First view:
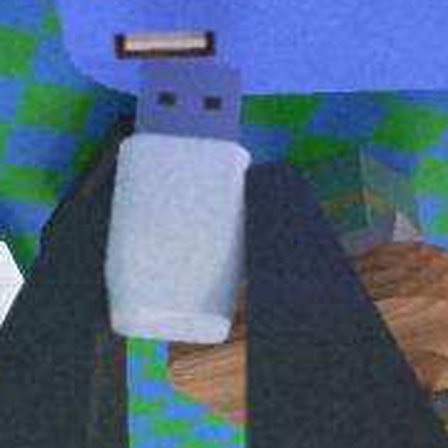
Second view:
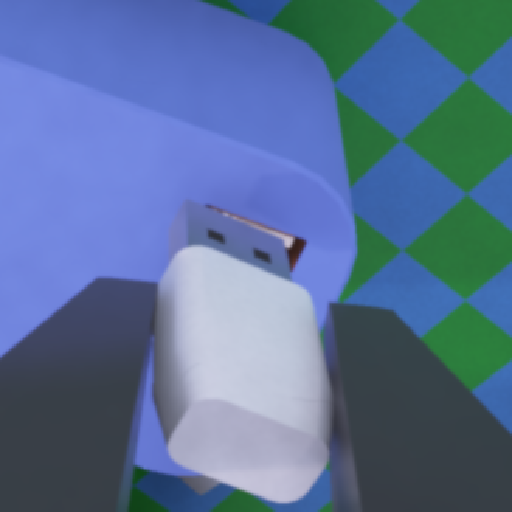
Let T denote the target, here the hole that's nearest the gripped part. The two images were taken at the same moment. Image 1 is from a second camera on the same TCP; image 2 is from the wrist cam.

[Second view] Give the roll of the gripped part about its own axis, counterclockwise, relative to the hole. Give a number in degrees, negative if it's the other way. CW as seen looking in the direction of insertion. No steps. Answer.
-6
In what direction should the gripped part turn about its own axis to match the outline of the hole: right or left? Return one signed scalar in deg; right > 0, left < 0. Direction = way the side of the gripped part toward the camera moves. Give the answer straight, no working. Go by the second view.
-6
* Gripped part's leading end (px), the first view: (191, 73)
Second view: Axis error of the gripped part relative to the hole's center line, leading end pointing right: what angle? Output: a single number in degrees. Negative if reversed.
-5
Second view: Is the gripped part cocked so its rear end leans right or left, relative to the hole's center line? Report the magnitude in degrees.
Right, 5°
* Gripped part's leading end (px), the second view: (226, 234)
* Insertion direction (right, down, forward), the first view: [-0.01, -0.85, 0.53]
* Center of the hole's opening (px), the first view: (164, 45)
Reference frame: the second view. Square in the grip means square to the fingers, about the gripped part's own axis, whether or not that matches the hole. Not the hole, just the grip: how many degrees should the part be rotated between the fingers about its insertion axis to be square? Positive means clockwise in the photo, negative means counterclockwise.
-22°
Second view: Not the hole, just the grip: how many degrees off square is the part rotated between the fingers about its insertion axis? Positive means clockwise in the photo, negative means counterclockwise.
22°
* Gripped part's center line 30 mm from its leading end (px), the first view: (172, 299)
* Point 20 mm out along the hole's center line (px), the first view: (164, 184)
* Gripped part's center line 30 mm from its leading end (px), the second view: (245, 425)
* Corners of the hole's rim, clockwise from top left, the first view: (112, 33), (215, 30), (216, 56), (115, 59)
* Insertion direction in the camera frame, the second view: [0.12, -0.40, 0.91]
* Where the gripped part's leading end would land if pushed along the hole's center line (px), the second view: (227, 218)
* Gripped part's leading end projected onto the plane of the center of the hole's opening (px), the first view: (191, 52)
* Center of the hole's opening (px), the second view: (248, 238)
